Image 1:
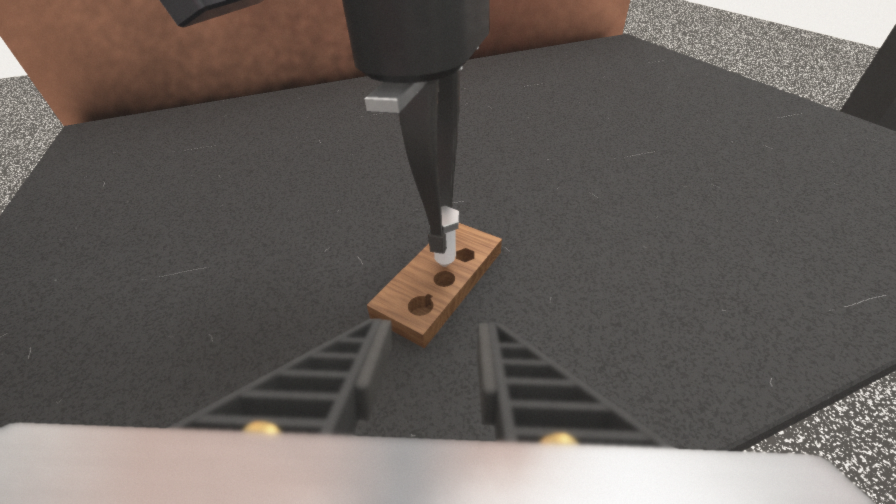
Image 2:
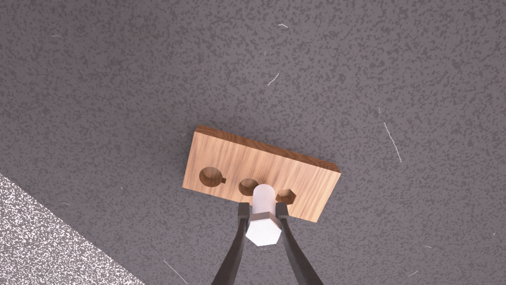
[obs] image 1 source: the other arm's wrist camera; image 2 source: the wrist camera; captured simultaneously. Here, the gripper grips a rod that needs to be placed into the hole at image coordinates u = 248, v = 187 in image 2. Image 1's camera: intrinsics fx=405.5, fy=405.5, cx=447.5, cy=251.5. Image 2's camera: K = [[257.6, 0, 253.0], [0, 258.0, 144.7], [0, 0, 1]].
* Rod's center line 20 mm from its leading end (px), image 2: x=263, y=202
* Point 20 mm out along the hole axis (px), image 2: x=247, y=203
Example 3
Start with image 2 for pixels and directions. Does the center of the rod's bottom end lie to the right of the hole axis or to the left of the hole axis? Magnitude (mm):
Right, 11.5 mm
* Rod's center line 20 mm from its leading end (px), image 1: x=444, y=246
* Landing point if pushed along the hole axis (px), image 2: x=264, y=184
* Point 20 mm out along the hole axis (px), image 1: x=443, y=258
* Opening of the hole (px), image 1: x=444, y=278
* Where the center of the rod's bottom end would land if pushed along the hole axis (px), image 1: x=445, y=267
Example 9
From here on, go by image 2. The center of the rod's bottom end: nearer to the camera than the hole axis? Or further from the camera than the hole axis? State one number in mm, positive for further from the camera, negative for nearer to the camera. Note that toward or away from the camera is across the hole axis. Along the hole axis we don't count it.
-3.0
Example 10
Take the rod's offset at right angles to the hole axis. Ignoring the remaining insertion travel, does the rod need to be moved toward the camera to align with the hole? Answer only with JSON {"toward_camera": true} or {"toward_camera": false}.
{"toward_camera": false}
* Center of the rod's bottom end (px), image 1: x=444, y=265
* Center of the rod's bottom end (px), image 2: x=264, y=185
